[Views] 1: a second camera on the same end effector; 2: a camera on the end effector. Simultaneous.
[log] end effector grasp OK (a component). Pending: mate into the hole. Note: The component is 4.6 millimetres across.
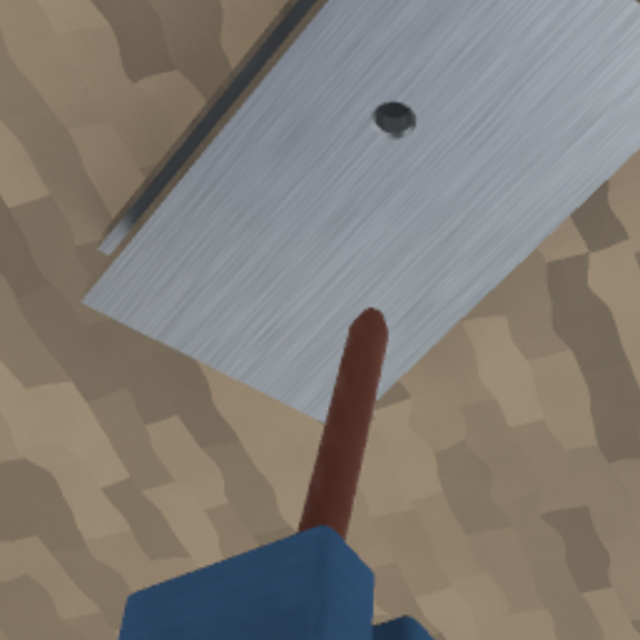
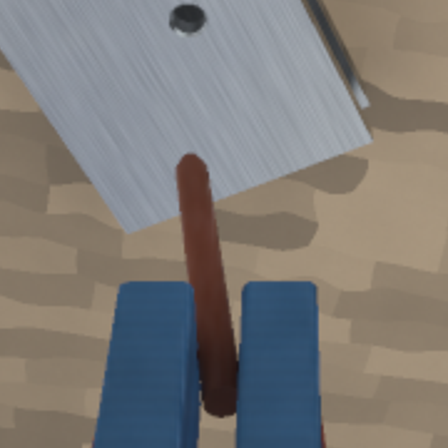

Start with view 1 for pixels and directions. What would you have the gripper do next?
Swing the component's rear end 6.7° right and 5.0° to the far side, pivoting on its tip. Shift the component 1.5 mm right and 2.4 mm to the far side. Then push it straight in.
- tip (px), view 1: x=372, y=317
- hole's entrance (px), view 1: x=393, y=120
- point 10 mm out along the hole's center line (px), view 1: x=391, y=164
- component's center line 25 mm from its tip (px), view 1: x=333, y=484
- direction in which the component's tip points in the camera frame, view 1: [0.11, -0.45, 0.89]
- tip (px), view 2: x=190, y=160
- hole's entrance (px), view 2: x=188, y=20
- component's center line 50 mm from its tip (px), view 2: x=222, y=397
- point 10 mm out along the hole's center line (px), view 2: x=184, y=50
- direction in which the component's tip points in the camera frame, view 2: [-0.15, -0.54, 0.83]
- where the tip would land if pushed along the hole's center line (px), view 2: x=205, y=20
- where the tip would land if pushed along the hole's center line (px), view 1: x=383, y=106
